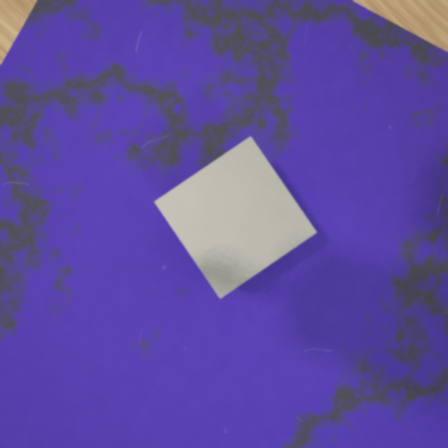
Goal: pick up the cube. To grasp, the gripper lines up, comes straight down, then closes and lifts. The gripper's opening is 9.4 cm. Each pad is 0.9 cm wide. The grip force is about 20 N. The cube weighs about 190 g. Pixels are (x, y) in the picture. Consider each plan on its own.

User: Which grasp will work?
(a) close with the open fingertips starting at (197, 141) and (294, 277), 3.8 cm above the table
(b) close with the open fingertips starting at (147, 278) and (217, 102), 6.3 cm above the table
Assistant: (a)

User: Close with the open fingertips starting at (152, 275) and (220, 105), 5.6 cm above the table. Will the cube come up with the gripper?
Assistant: No.

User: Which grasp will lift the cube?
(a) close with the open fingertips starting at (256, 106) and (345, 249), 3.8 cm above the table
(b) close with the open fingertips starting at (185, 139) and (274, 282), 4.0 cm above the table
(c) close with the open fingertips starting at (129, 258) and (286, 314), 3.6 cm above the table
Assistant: (b)
